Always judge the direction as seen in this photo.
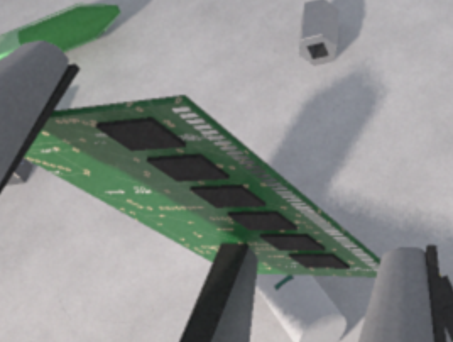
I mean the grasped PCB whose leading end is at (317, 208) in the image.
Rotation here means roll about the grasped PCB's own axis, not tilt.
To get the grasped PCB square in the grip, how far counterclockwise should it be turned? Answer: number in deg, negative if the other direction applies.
-11
